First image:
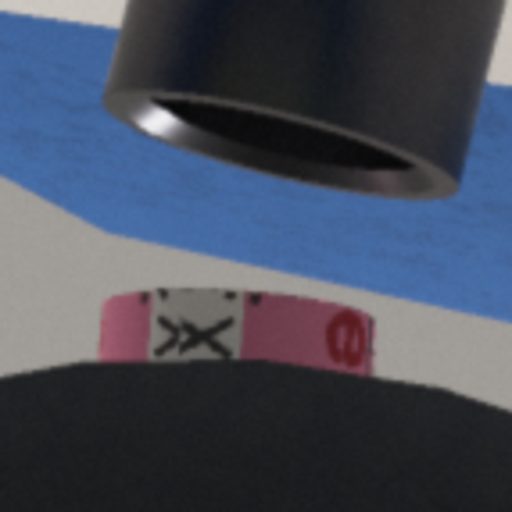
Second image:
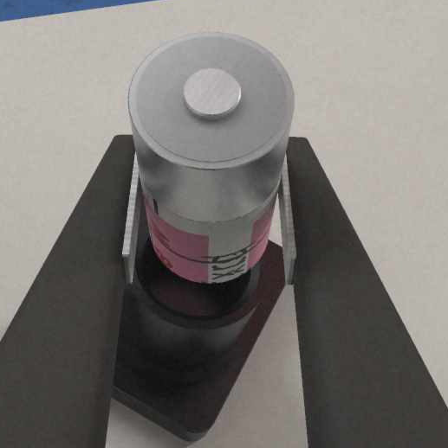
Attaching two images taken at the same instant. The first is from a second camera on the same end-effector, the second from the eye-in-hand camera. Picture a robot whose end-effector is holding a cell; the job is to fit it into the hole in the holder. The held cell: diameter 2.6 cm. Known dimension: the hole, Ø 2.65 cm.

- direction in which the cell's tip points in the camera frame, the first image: [0.07, -0.99, 0.09]
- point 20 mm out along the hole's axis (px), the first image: [228, 352]
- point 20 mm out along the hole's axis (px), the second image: [213, 218]

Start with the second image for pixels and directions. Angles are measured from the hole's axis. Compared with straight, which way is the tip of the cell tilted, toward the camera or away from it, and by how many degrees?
Away from the camera, 8°
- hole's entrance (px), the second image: [198, 260]
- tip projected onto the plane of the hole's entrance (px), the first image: [280, 149]
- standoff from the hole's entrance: 15.9 mm

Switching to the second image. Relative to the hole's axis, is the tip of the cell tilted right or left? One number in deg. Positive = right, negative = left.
8

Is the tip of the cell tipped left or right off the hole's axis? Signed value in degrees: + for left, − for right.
-8
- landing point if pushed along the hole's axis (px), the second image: [197, 259]
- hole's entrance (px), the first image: [279, 149]

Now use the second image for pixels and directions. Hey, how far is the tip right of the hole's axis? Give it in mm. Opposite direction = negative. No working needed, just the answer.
-0.1

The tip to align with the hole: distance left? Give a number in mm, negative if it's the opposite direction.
-0.1
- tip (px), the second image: [209, 227]
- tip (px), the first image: [239, 311]
